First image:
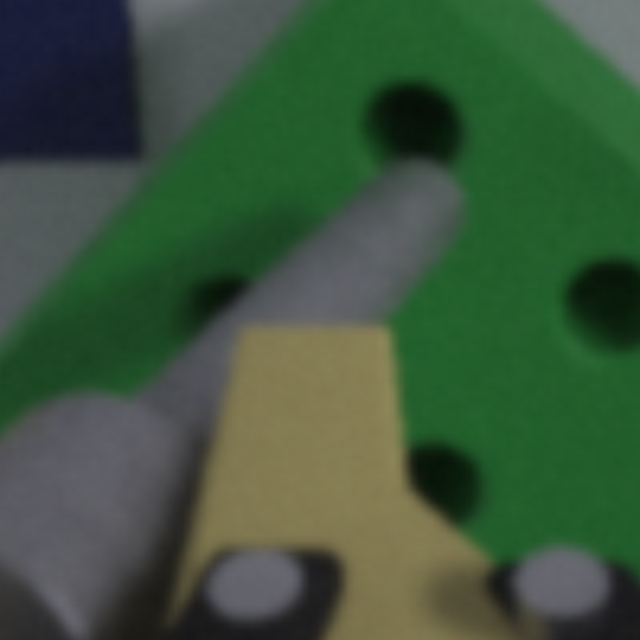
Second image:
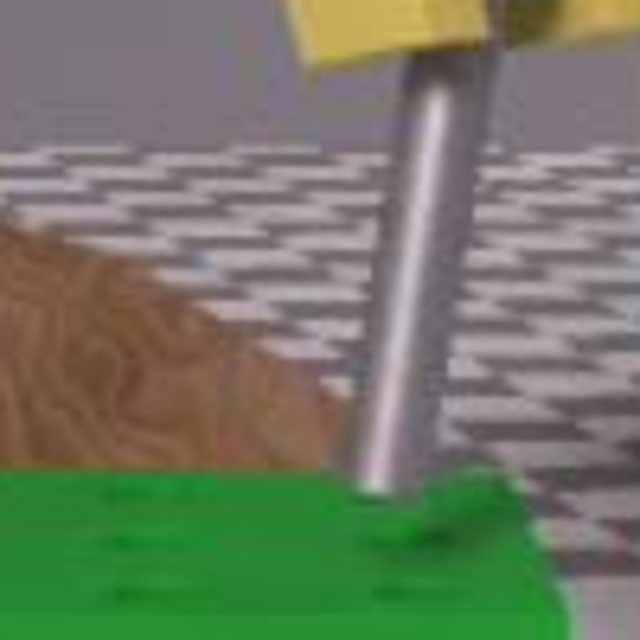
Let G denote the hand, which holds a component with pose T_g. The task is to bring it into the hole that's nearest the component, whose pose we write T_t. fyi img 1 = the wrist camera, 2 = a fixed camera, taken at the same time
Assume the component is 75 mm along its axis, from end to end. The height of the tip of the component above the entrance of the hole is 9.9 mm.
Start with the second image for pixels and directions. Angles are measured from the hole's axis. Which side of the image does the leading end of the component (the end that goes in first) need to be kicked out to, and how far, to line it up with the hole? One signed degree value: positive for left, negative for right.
-9.4°
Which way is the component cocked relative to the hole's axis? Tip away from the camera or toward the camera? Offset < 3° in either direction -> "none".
Toward
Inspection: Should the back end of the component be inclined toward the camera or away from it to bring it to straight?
The back end should be inclined 11.8° toward the camera.
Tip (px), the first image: [415, 207]
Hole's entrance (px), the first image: [410, 136]
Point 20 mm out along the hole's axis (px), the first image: [395, 200]
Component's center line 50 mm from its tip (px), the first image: [173, 458]
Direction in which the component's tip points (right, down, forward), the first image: [0.25, -0.24, 0.94]
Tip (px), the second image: [380, 494]
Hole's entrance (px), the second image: [416, 588]
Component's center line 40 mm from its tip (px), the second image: [440, 131]
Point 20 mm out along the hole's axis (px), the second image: [414, 407]
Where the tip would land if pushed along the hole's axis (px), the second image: [381, 584]
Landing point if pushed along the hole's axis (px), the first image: [422, 175]
